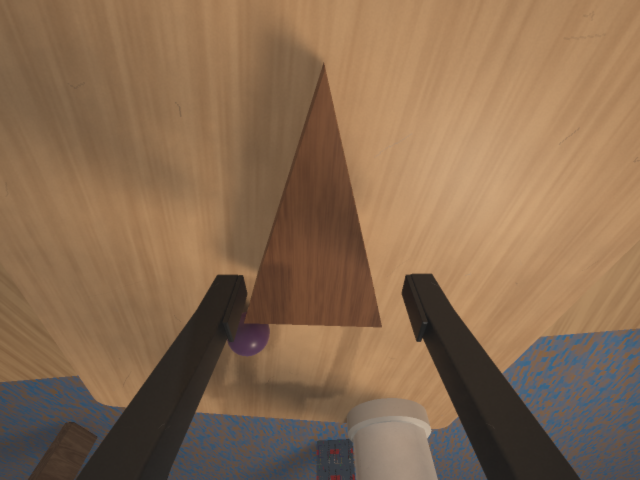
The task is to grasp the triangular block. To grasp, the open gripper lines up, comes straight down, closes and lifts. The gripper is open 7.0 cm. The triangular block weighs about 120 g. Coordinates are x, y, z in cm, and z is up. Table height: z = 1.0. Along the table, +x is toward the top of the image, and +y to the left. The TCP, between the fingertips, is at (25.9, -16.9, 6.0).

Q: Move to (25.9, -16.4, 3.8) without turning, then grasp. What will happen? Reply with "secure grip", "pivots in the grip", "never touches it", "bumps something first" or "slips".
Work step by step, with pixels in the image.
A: Open fingertips: (246, 254) and (384, 253)
Their height above the table: 2.8 cm
Way in: clear.
The fingers overlap it by 1.3 cm from their tips.
Width at the pads: 5.4 cm
Once gripped, the pads press on it about 20° from head-on.
Weight: about 120 g
Center of mass: (316, 245), 0.1 cm horizontally from the middle of where it's gripped
The pads can hold that.
Answer: secure grip
